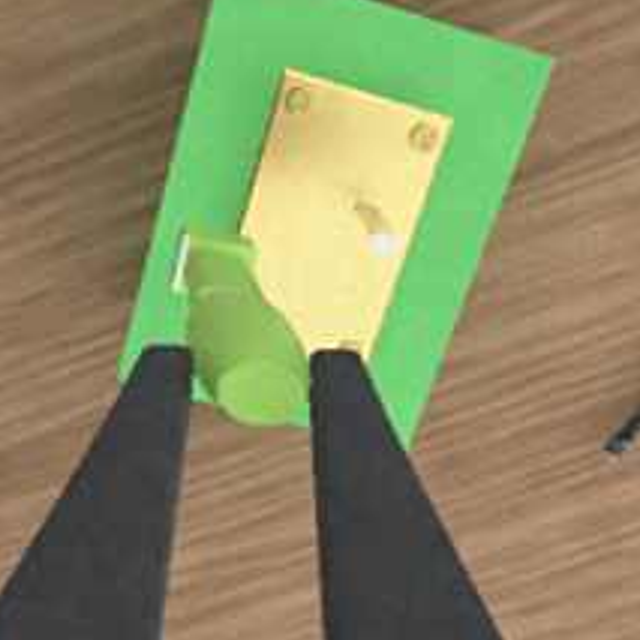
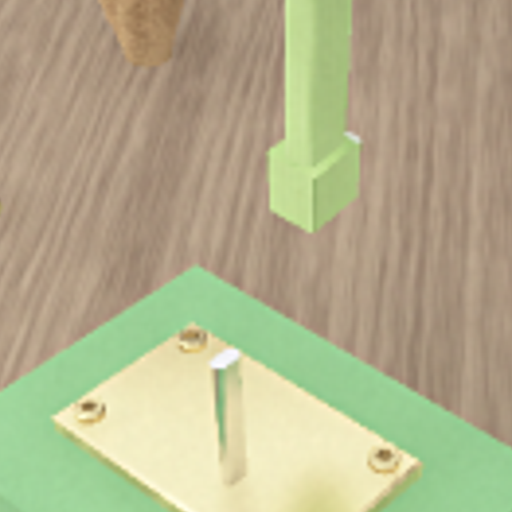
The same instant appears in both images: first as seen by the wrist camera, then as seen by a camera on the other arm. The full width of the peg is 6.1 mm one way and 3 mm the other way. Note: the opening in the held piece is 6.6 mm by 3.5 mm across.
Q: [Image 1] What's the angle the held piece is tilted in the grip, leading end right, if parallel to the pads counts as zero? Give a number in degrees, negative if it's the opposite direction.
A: -7
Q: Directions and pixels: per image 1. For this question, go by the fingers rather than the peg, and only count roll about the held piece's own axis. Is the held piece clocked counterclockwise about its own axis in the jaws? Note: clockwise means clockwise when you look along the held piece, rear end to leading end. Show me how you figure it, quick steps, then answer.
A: Across its leading end, its midline runs from (175, 249) to (245, 263)
Square in the fingers, that would run from (174, 256) to (246, 256)
So it's rolled about 11° clockwise
Answer: No
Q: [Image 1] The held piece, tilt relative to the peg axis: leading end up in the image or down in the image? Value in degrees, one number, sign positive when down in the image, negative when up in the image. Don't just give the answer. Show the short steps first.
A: Leading end at (210, 256)
50 mm back along its center line: (233, 318)
If it were straight, that would be at (206, 344)
The difference has a component of 24.9 px up in the image
At about 6.43 px/mm, that's 24.9 / 6.43 = 3.9 mm
Its rear end leans asin(3.9 / 50) = 4° that way, so its leading end points down in the image
Answer: 4
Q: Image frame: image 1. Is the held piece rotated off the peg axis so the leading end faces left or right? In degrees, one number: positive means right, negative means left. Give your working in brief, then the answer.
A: Leading end at (210, 256)
50 mm back along its center line: (233, 318)
If it were straight, that would be at (206, 344)
The difference has a component of 28.0 px right
At about 6.79 px/mm, that's 28.0 / 6.79 = 4.1 mm
Its rear end leans asin(4.1 / 50) = 5° that way, so its leading end points left
Answer: -5
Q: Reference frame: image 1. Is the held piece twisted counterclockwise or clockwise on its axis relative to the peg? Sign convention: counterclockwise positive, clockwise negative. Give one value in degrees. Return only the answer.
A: 3
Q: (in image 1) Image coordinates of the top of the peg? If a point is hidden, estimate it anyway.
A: (386, 243)
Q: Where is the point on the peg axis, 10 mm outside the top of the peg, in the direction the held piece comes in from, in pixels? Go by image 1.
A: (393, 255)
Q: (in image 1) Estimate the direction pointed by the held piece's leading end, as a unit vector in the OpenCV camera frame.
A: [-0.11, -0.31, 0.94]
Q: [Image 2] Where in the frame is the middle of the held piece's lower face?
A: (313, 202)
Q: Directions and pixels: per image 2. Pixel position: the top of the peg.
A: (224, 358)
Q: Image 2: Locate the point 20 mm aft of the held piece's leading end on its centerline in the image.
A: (316, 113)
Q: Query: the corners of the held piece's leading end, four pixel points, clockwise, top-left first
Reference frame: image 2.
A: (267, 209), (314, 171), (359, 196), (312, 235)
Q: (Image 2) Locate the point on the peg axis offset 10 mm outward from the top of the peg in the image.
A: (221, 314)
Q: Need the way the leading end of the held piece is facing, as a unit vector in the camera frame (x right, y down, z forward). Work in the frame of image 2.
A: [-0.03, 0.57, 0.82]
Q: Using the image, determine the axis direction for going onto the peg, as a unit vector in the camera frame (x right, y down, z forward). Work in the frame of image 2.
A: [0.01, 0.66, 0.76]
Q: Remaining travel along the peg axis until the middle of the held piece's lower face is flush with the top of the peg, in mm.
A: 10.2 mm
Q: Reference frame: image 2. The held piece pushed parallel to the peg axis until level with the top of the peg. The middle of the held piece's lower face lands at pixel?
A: (314, 247)
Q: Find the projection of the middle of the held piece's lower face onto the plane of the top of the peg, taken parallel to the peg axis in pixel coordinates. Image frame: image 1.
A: (211, 243)
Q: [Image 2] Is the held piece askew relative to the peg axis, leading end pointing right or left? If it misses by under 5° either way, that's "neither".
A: neither
